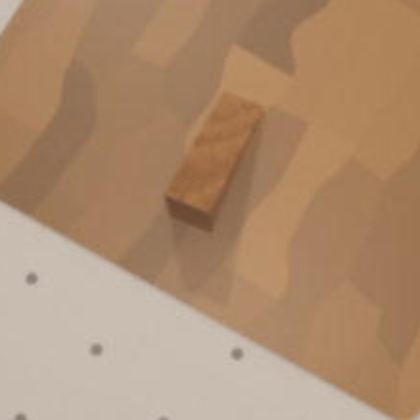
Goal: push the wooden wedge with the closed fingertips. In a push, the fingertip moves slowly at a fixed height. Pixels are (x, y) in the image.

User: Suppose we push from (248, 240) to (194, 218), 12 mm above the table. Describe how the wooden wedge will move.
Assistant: It slides, and turns clockwise by about 15° (seen from above).

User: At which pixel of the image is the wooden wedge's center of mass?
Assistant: (209, 172)
